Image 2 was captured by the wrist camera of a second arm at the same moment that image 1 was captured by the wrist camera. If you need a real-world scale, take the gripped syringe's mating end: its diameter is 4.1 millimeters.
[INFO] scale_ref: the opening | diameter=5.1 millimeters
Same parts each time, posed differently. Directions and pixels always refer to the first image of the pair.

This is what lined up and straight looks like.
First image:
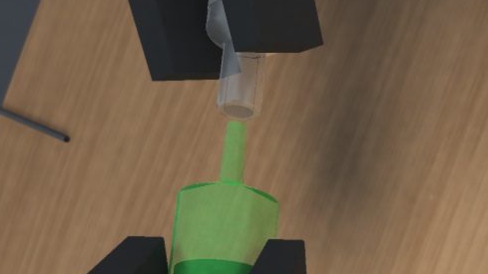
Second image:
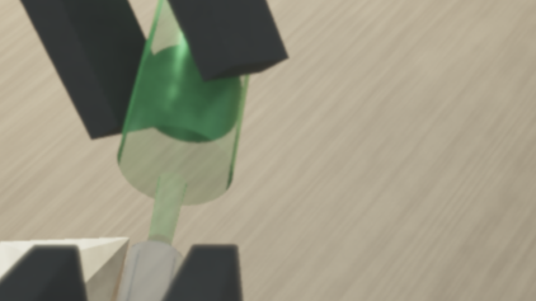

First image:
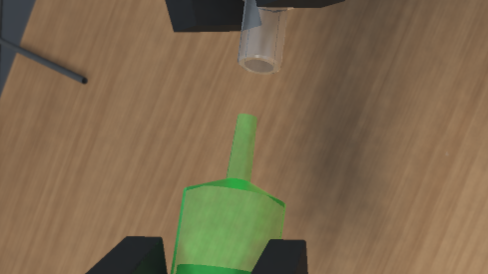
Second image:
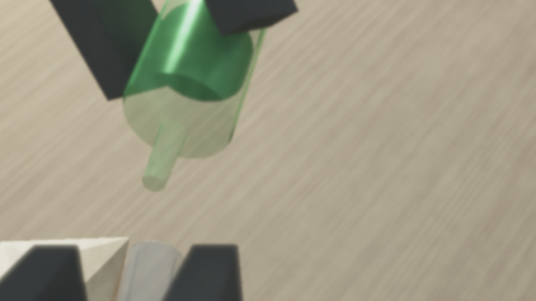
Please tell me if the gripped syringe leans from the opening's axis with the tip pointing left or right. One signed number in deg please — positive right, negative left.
1.4
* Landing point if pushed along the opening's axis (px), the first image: (254, 57)

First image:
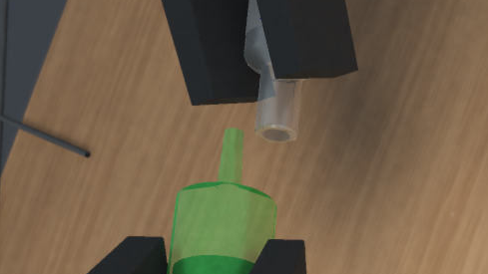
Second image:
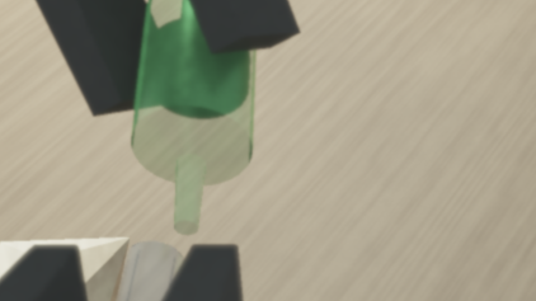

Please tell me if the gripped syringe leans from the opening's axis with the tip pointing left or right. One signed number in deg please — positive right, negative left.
-0.6
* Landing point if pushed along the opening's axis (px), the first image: (234, 129)

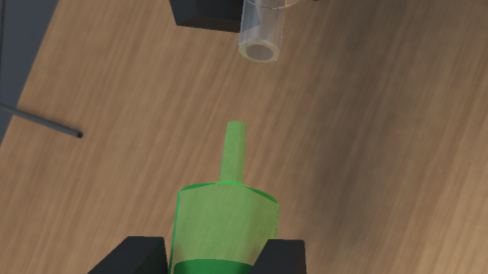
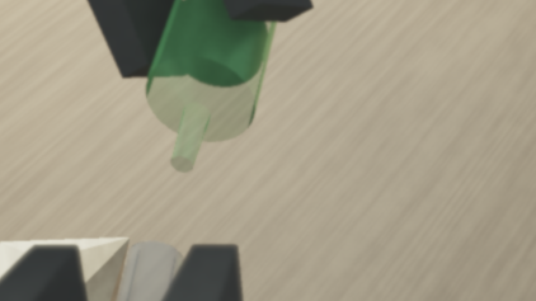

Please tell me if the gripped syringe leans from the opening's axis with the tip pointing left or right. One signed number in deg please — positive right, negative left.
-0.6
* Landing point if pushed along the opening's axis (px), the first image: (246, 49)

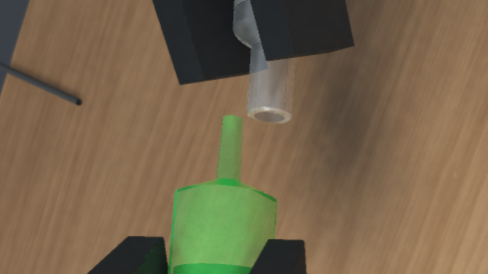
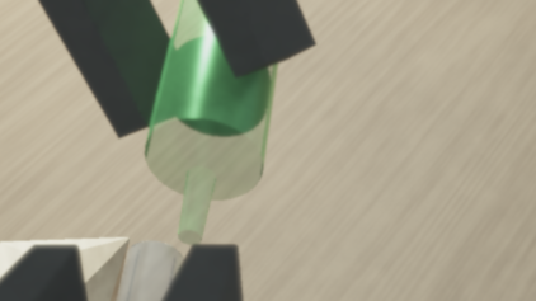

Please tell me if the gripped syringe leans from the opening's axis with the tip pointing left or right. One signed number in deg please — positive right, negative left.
0.0
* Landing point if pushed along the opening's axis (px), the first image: (233, 115)

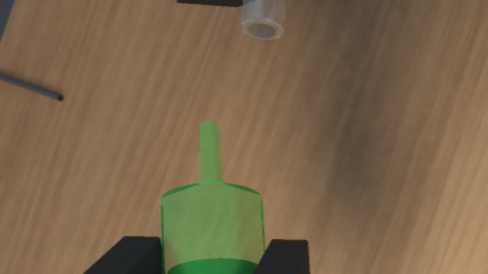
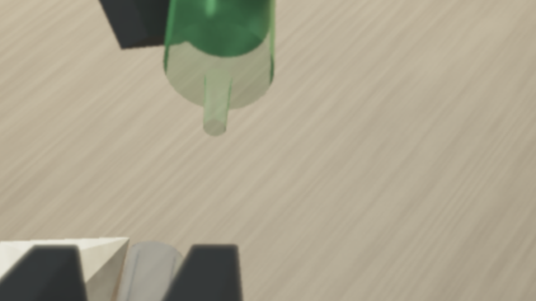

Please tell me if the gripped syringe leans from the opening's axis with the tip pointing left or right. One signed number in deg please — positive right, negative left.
-6.2
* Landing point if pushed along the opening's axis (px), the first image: (216, 26)
